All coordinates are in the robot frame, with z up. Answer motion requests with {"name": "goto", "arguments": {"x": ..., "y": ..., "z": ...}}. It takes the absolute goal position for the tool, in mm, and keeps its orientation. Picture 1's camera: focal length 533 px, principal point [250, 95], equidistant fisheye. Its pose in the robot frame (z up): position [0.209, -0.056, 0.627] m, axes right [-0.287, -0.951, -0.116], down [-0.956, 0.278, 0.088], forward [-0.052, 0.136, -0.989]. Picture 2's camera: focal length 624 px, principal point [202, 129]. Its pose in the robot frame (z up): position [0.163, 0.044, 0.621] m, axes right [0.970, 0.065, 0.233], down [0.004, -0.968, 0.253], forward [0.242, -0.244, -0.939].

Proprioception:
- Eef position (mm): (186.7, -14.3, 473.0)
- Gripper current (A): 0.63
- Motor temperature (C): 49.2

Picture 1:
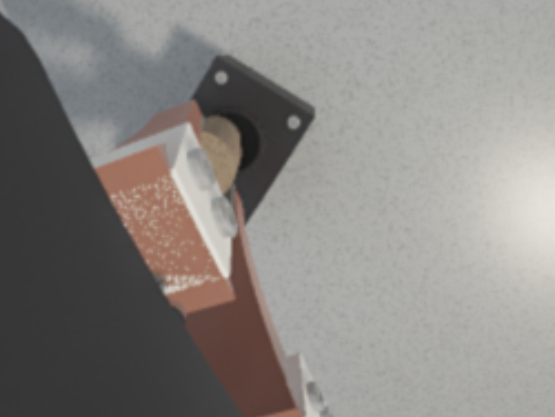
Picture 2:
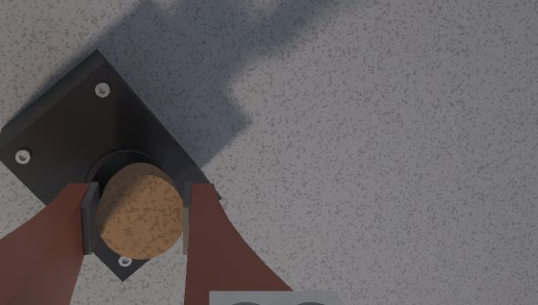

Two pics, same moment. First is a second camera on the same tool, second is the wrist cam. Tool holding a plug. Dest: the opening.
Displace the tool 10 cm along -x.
{"name": "goto", "arguments": {"x": 86.7, "y": -14.3, "z": 473.0}}
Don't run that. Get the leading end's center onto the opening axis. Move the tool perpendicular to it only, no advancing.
{"name": "goto", "arguments": {"x": 183.7, "y": -16.9, "z": 473.0}}
